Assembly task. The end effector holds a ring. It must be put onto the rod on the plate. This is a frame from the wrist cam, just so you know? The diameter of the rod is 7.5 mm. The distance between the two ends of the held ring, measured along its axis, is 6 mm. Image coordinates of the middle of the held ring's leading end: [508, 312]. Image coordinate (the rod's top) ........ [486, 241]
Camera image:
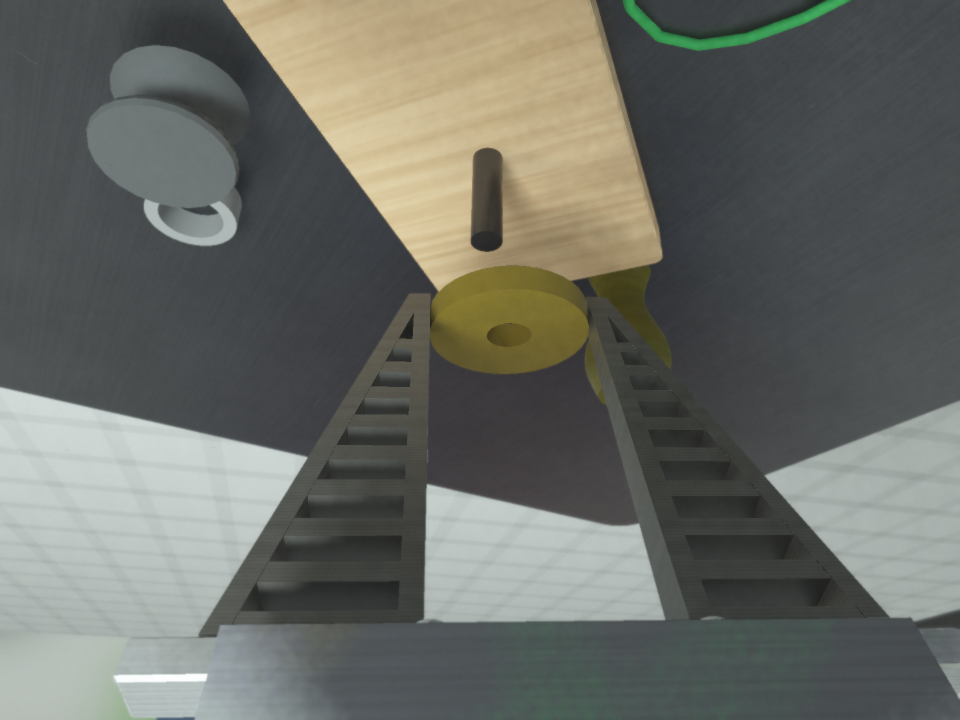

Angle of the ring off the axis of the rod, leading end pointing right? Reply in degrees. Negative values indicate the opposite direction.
-2
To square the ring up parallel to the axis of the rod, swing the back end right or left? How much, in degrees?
Left, 2 degrees
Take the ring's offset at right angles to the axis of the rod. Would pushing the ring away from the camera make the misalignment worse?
Yes
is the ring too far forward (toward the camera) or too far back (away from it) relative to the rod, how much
too far back, 7.1 mm
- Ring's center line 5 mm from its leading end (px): [508, 330]
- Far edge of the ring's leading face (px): [506, 351]
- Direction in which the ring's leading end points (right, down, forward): [-0.02, -0.86, 0.50]
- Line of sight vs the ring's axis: 56 degrees
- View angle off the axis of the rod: 51 degrees
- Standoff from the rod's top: 14.8 mm
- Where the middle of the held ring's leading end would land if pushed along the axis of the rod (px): [507, 260]
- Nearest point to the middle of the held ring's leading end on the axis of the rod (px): [485, 294]
